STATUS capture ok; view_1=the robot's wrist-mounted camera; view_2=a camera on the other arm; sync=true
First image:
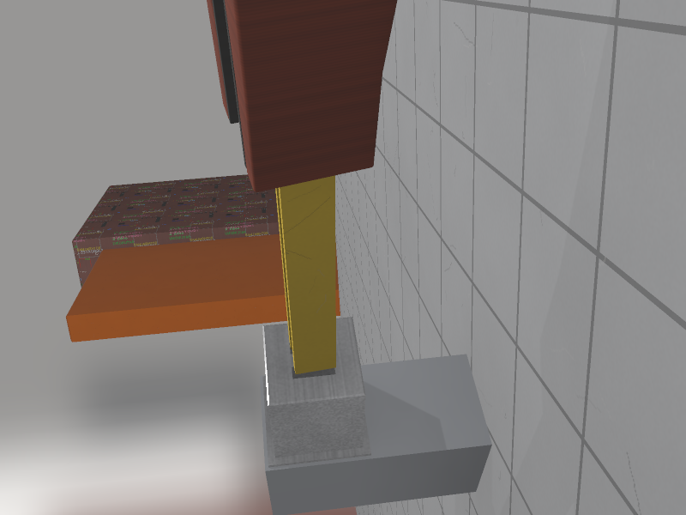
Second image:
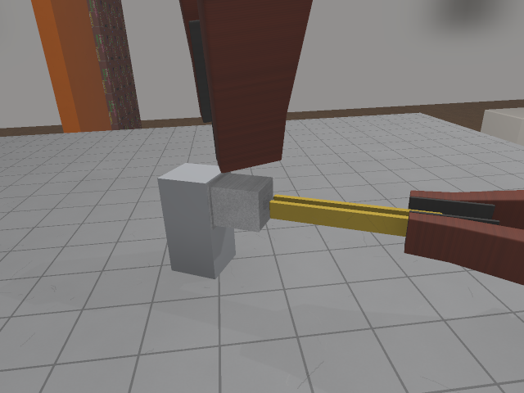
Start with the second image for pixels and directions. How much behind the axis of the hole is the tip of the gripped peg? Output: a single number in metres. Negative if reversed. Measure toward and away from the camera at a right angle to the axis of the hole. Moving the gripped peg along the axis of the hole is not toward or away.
-0.0015
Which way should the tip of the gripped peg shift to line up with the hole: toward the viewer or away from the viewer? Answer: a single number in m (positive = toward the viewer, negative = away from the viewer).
-0.0015
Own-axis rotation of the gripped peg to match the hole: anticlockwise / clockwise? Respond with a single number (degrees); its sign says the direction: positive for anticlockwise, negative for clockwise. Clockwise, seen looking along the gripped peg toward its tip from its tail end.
-4
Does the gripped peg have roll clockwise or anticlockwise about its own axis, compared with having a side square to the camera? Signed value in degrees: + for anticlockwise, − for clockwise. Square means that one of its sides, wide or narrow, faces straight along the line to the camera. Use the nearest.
30
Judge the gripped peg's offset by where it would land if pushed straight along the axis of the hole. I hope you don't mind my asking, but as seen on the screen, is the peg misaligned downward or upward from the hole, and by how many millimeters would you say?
Downward, 0.7 mm
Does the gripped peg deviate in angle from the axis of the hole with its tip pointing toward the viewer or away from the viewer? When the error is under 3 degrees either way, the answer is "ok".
ok
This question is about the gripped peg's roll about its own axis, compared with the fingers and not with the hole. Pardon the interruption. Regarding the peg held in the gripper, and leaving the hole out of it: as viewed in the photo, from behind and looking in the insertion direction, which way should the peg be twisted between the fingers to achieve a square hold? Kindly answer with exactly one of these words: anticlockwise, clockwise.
anticlockwise
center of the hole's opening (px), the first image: (312, 358)
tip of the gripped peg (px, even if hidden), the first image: (312, 355)
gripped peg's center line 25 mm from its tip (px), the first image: (309, 291)
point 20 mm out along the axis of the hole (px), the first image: (309, 310)
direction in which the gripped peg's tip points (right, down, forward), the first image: [0.00, 0.66, 0.75]
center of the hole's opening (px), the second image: (266, 204)
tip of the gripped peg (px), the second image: (272, 206)
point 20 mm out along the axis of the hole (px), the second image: (301, 208)
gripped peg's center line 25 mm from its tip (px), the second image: (316, 211)
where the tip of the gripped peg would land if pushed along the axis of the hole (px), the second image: (265, 205)
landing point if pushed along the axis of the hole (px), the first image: (312, 363)
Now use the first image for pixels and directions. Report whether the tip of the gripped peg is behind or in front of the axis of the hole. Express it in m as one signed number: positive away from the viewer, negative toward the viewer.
-0.0016
